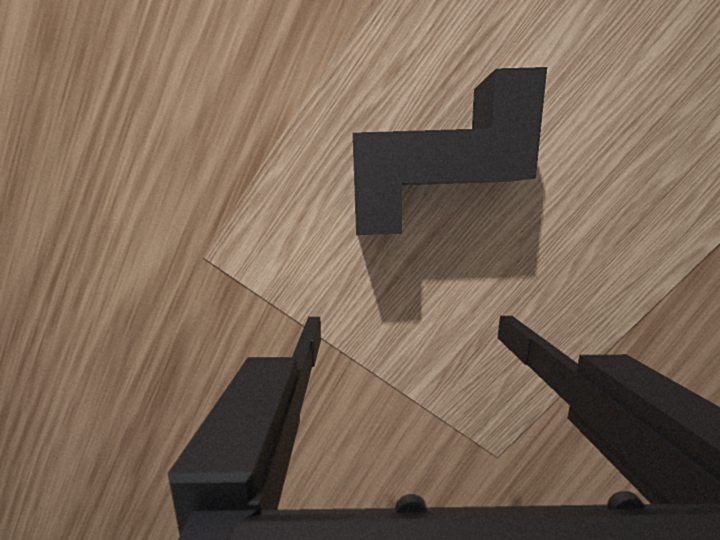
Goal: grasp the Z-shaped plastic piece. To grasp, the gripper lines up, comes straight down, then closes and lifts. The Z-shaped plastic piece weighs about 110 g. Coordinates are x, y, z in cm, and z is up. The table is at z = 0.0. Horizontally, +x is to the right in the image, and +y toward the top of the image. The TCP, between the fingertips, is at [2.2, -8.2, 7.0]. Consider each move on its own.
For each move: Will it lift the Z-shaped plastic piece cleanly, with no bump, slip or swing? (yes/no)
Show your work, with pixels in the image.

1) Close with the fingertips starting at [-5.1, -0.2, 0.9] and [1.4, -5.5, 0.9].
Open fingertips: [278, 163] and [383, 250]
Their height above the table: 0.9 cm
Way in: clear.
The fingers overlap it by 1.9 cm from their tips.
They meet a corner or a slope.
That's too steep for friction to hold.
Answer: no

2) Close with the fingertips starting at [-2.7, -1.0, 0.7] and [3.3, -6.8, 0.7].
Open fingertips: [318, 177] and [410, 268]
Their height above the table: 0.7 cm
Way in: clear.
The fingers overlap it by 2.2 cm from their tips.
They meet a corner or a slope.
That's too steep for friction to hold.
Answer: no

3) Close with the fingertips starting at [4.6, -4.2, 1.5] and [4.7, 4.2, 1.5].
Open fingertips: [434, 230] and [445, 80]
Their height above the table: 1.5 cm
Way in: clear.
The fingers overlap it by 1.4 cm from their tips.
Width at the pads: 2.6 cm
Once gripped, the pads press on it head-on.
Weight: about 110 g
Center of mass: [438, 159], 0.0 cm horizontally from the middle of where it's gripped
The pads can hold that.
Answer: yes

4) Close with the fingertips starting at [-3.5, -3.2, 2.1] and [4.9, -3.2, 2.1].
Open fingertips: [303, 214] and [444, 214]
Their height above the table: 2.1 cm
Way in: clear.
The fingers overlap it by 0.7 cm from their tips.
Width at the pads: 2.6 cm
Once gripped, the pads press on it head-on.
Weight: about 110 g
Center of mass: [438, 159], 4.9 cm horizontally from the middle of where it's gripped
The pads can hold that.
Answer: yes

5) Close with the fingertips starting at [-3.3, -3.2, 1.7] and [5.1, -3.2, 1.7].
Open fingertips: [308, 214] and [445, 214]
Their height above the table: 1.7 cm
Way in: clear.
The fingers overlap it by 1.1 cm from their tips.
Width at the pads: 2.6 cm
Once gripped, the pads press on it head-on.
Weight: about 110 g
Center of mass: [438, 159], 5.0 cm horizontally from the middle of where it's gripped
The pads can hold that.
Answer: yes

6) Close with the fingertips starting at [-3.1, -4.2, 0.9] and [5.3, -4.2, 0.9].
Open fingertips: [313, 230] and [443, 230]
Their height above the table: 0.9 cm
Way in: clear.
The fingers overlap it by 2.0 cm from their tips.
Width at the pads: 2.6 cm
Once gripped, the pads press on it head-on.
Weight: about 110 g
Center of mass: [438, 159], 5.5 cm horizontally from the middle of where it's gripped
The pads can hold that.
Answer: yes

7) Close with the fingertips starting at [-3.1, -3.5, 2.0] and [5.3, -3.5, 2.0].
Open fingertips: [310, 219] and [449, 219]
Their height above the table: 2.0 cm
Way in: clear.
The fingers overlap it by 0.9 cm from their tips.
Width at the pads: 2.6 cm
Once gripped, the pads press on it head-on.
Weight: about 110 g
Center of mass: [438, 159], 5.1 cm horizontally from the middle of where it's gripped
The pads can hold that.
Answer: yes

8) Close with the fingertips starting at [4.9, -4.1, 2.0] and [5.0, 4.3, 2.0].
Open fingertips: [442, 229] and [454, 74]
Their height above the table: 2.0 cm
Way in: clear.
The fingers overlap it by 0.9 cm from their tips.
Width at the pads: 2.6 cm
Once gripped, the pads press on it head-on.
Weight: about 110 g
Center of mass: [438, 159], 0.4 cm horizontally from the middle of where it's gripped
The pads can hold that.
Answer: yes
